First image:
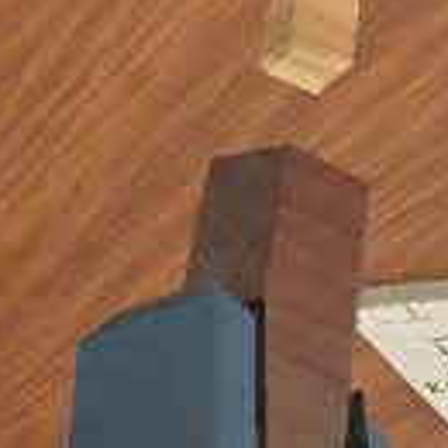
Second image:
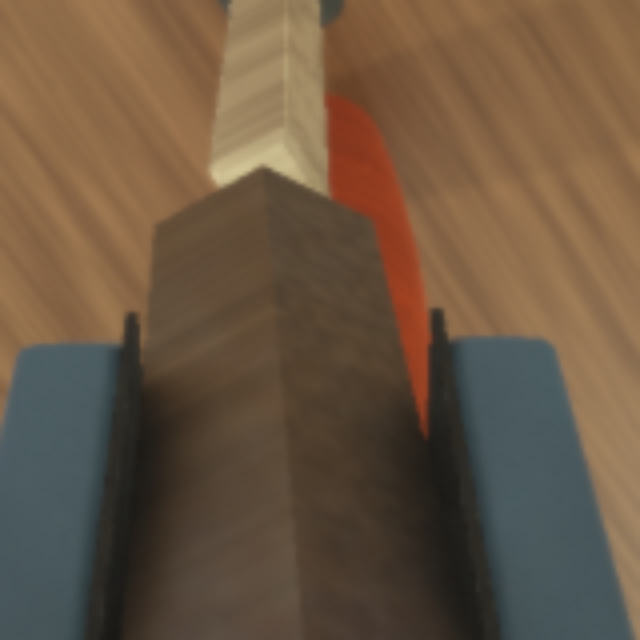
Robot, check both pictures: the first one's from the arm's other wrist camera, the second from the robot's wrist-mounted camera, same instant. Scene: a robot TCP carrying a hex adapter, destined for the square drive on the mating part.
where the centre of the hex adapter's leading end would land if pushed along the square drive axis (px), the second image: [268, 186]

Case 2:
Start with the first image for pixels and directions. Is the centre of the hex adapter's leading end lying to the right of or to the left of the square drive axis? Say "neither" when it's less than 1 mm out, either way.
neither

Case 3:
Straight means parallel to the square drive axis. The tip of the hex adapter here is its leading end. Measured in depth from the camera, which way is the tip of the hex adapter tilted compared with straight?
Away from the camera

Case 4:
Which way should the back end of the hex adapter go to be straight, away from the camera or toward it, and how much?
Away from the camera, 3 degrees.
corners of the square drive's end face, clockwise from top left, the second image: [215, 174], [282, 139], [321, 200], [255, 234]

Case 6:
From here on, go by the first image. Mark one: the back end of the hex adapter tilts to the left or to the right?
left

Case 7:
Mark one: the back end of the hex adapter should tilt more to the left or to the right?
right
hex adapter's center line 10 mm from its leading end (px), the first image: [270, 317]
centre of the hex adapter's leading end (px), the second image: [264, 275]
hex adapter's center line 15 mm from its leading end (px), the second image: [277, 448]
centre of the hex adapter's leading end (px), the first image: [289, 193]
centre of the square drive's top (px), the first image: [304, 71]
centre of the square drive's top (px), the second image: [268, 187]
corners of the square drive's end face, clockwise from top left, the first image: [264, 72], [293, 47], [346, 69], [315, 94]
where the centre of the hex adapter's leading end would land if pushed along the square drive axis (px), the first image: [304, 71]
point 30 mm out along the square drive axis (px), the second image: [255, 512]

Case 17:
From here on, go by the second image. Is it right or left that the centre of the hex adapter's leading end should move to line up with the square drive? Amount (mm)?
right, 0.1 mm

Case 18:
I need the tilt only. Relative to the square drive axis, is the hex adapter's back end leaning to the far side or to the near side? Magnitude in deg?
0°
